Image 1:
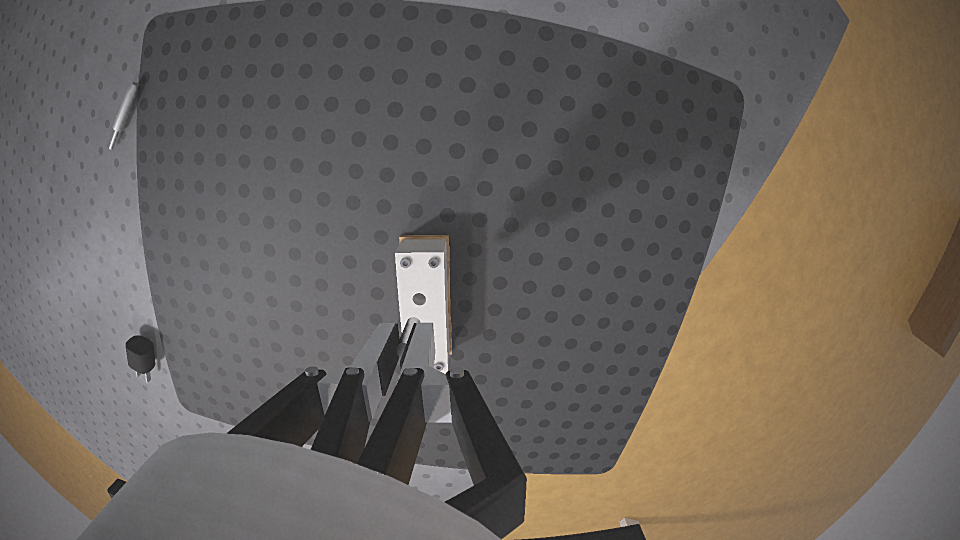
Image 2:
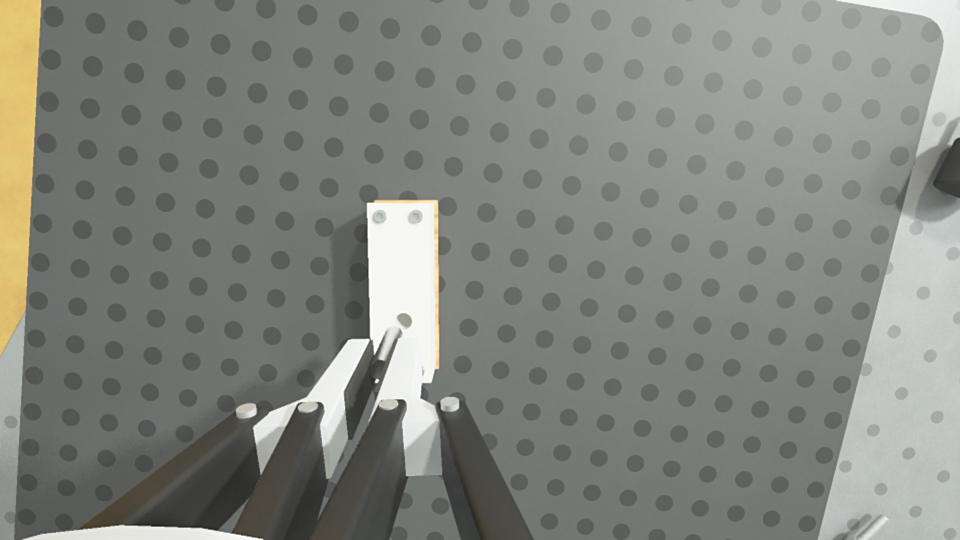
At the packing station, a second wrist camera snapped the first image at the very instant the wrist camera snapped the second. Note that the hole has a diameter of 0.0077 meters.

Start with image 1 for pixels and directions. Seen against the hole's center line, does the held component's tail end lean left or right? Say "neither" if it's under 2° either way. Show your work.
Tip at (413, 323)
30 mm back along its center line: (403, 350)
If it were straight, that would be at (405, 357)
The difference has a component of 3.2 px left
At about 2.32 px/mm, that's 3.2 / 2.32 = 1.4 mm
Its tail end leans asin(1.4 / 30) = 3° that way, so its tip points right
Final answer: Left
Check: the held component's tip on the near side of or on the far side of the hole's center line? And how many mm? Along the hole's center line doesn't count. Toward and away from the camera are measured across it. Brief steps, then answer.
Image 1: tip at (413, 323), hole at (419, 299)
Image 2: tip at (393, 334), hole at (403, 321)
Let g be the gap along the axis, d the offset away from image 1's camera, and s the offset to the right in image 1
s ≈ 0.2 mm
In image 1 it looks 12.5 mm out along the axis: 0.46 g + 0.89 d = 12.5
In image 2 it looks 6.3 mm out along the axis: 0.26 g - 0.92 d + 0.28 s = 6.3
Solving: g = 26.1 mm, d = 0.6 mm
Final answer: Far side, 0.6 mm
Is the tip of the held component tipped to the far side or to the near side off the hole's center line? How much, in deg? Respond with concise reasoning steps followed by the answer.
If it were straight, the held component would be seen about 31° from end-on
It's seen about 24° from end-on
Its tail end leans 31 - 24 = 7° to the near side, so its tip points to the far side
Final answer: Far side, 7°
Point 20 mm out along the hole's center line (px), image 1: (415, 316)
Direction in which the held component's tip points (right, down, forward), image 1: [-0.02, -0.25, 0.97]
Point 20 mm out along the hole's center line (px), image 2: (396, 332)
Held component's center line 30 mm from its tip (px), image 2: (380, 369)
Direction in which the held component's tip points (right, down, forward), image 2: [-0.02, -0.25, 0.97]
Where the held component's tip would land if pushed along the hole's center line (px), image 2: (403, 319)
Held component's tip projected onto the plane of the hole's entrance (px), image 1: (419, 300)
